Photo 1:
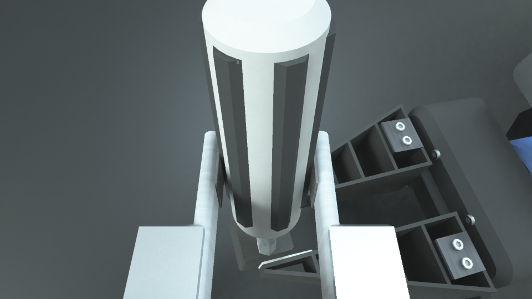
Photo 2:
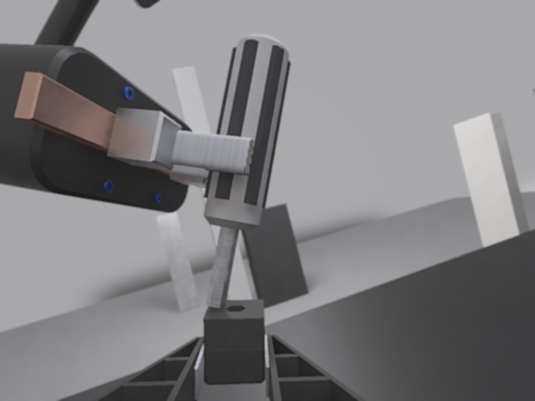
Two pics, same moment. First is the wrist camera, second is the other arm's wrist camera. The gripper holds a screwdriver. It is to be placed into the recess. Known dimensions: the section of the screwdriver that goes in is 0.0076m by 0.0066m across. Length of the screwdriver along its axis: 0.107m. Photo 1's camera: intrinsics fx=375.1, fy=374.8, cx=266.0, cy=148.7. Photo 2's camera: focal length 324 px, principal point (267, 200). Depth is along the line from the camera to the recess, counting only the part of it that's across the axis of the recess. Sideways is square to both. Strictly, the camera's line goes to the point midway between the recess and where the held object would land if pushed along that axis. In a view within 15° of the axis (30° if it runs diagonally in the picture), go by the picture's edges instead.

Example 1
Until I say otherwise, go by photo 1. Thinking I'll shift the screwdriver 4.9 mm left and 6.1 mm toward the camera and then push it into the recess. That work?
Not yet. That move goes the wrong way. Tilt the screwdriver's back end 11° right and 4° toward the camera, pivoting on its leading end. Shift the screwdriver 4.9 mm left and 6.1 mm away from the camera. Then guide it straight in.
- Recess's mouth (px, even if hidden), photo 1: (262, 228)
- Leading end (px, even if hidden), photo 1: (266, 247)
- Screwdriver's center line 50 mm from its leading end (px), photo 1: (266, 179)
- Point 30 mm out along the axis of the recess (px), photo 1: (274, 203)
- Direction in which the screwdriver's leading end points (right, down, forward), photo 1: [0.00, 0.60, 0.80]
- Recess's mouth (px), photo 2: (235, 308)
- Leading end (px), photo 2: (215, 306)
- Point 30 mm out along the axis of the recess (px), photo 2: (234, 230)
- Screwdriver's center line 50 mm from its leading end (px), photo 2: (239, 179)
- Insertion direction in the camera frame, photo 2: [0.01, 1.00, 0.01]
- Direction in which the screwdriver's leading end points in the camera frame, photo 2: [-0.17, 0.98, -0.09]
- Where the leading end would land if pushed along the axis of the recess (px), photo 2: (215, 308)
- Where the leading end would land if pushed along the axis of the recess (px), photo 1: (266, 247)

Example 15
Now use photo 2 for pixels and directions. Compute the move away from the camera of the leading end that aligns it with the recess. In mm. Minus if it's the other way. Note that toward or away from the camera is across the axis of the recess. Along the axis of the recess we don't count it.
-1.3
